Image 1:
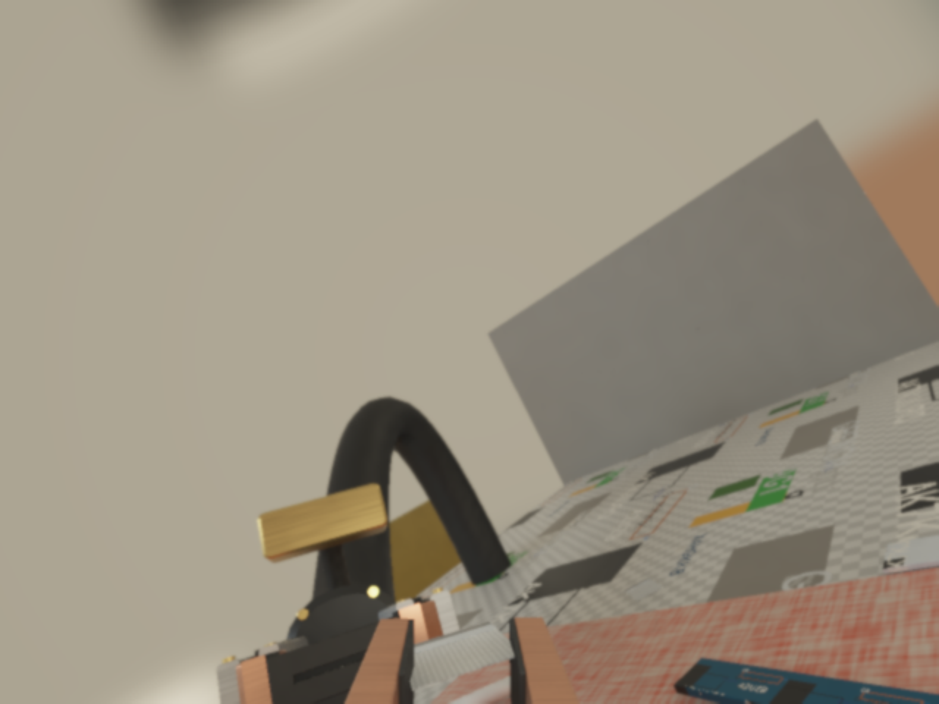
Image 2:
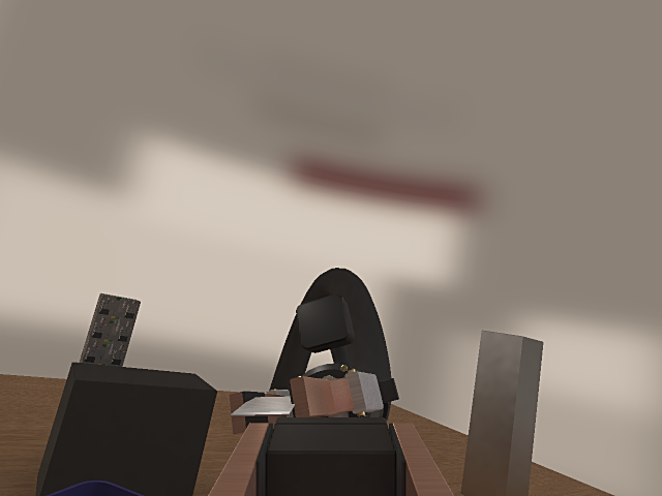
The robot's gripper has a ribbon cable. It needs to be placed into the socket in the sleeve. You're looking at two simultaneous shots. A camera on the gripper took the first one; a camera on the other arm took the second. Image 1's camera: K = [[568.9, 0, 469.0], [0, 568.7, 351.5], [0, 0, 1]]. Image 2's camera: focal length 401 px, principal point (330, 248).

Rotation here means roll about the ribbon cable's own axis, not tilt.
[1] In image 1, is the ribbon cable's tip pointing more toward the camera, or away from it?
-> Away
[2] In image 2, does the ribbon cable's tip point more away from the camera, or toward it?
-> Toward
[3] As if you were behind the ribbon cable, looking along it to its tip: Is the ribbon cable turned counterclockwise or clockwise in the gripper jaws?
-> Counterclockwise
